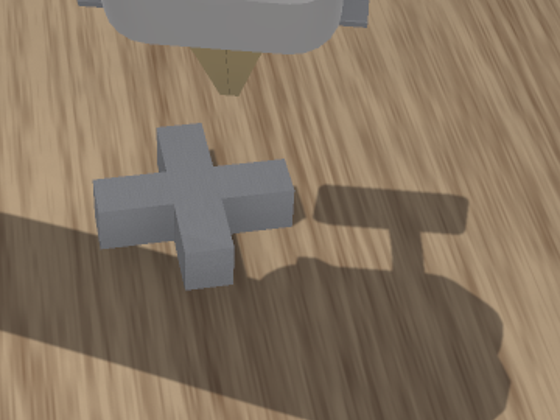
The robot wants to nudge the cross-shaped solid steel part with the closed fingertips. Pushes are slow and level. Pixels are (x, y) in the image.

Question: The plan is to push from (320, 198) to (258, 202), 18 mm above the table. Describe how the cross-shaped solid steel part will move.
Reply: It slides along with almost no turn.
